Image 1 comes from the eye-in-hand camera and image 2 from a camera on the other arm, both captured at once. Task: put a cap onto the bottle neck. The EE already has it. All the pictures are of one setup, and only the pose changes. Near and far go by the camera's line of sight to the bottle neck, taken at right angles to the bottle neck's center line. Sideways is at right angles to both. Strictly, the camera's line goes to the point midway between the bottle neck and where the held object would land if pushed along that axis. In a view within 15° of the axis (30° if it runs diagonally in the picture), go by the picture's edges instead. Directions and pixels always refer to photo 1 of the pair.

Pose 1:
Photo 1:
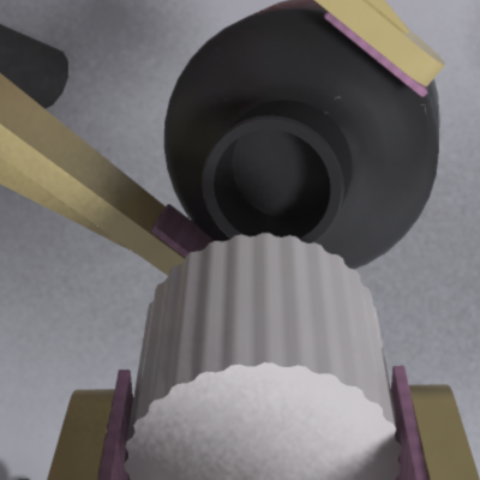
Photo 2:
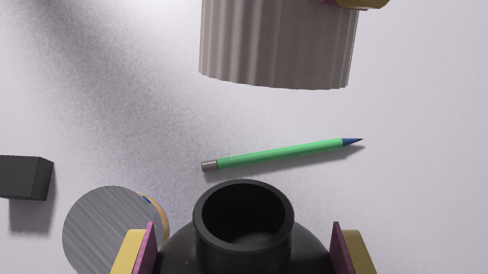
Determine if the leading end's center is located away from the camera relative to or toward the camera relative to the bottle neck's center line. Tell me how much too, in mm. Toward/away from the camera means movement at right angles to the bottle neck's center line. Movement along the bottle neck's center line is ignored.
Away, 7.4 mm

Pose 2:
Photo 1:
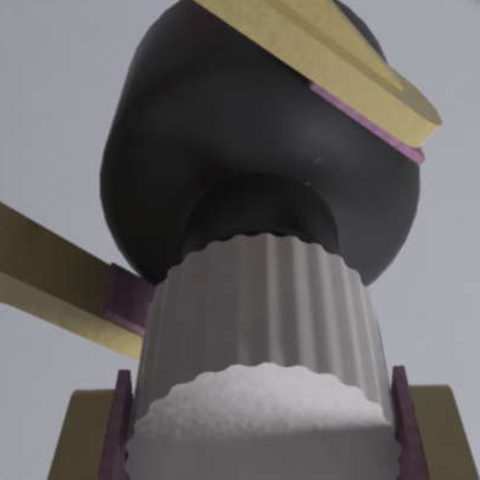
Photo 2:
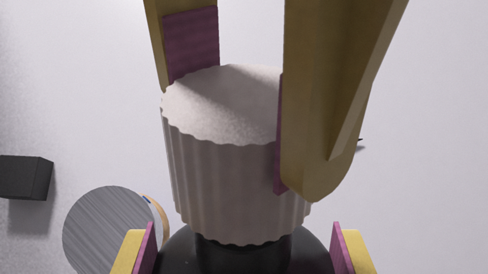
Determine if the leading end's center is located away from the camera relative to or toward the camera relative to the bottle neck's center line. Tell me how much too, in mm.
0.0 mm

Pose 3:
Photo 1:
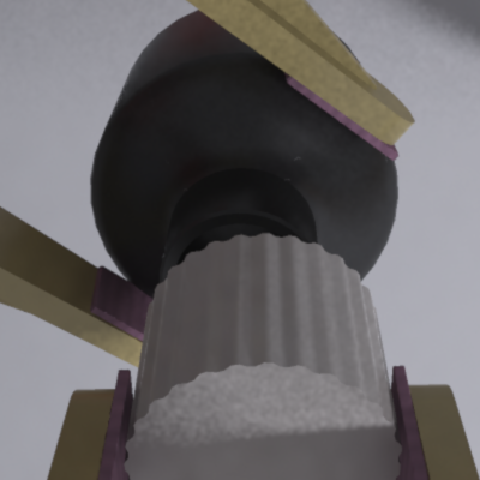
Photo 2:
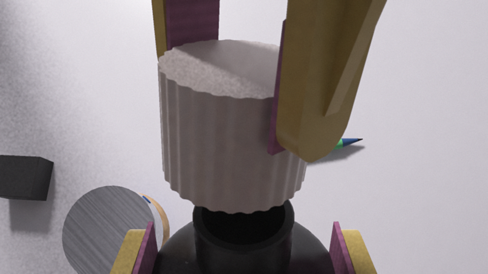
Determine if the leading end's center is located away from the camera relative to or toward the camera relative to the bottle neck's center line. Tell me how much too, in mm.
Toward, 0.1 mm

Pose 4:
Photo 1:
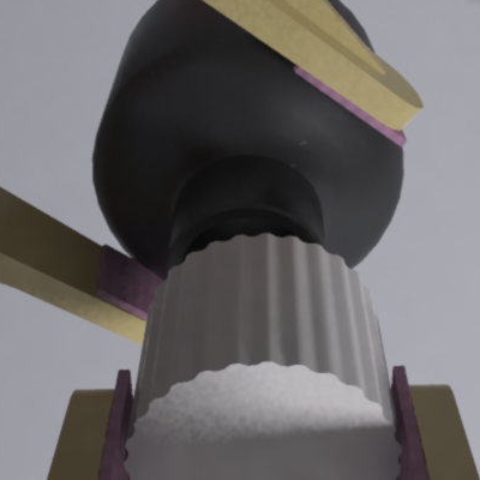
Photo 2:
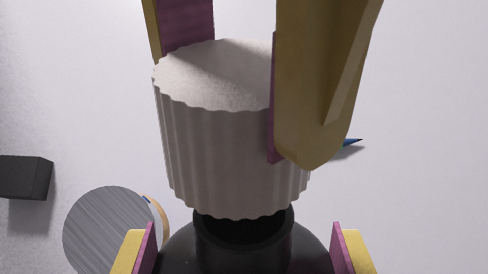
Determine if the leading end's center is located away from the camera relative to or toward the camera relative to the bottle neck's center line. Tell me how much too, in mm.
Away, 0.3 mm

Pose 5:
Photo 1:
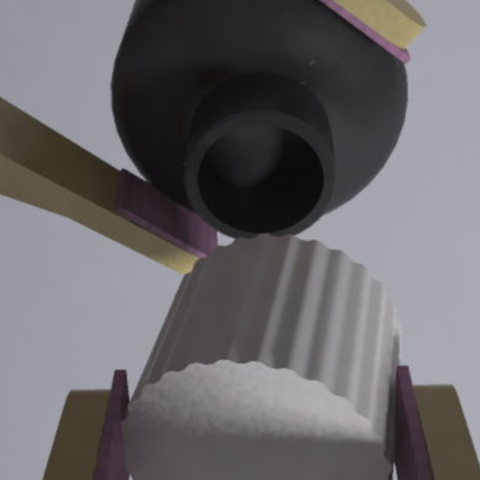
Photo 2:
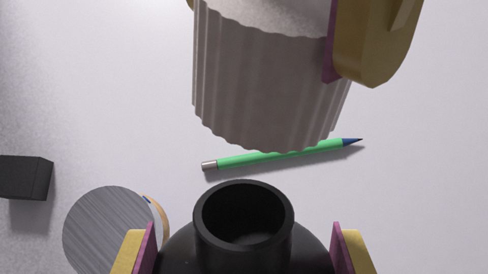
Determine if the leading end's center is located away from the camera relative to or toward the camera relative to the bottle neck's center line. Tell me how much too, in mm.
Away, 7.9 mm

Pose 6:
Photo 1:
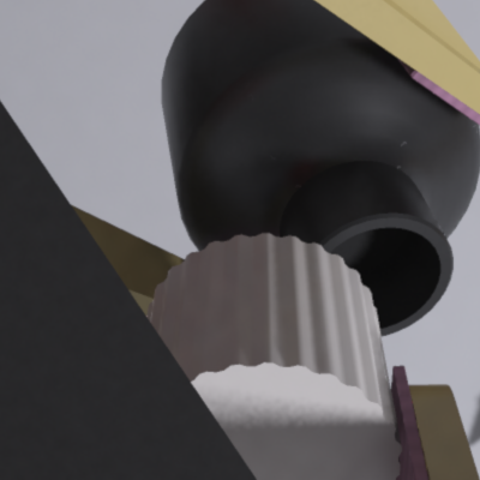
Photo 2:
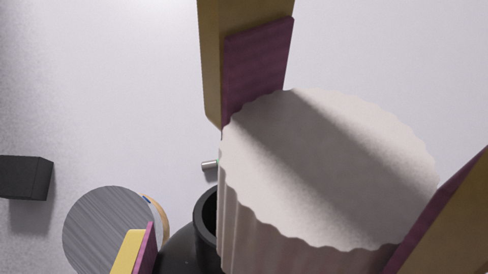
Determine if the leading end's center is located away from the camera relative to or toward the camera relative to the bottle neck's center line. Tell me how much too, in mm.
Toward, 6.4 mm
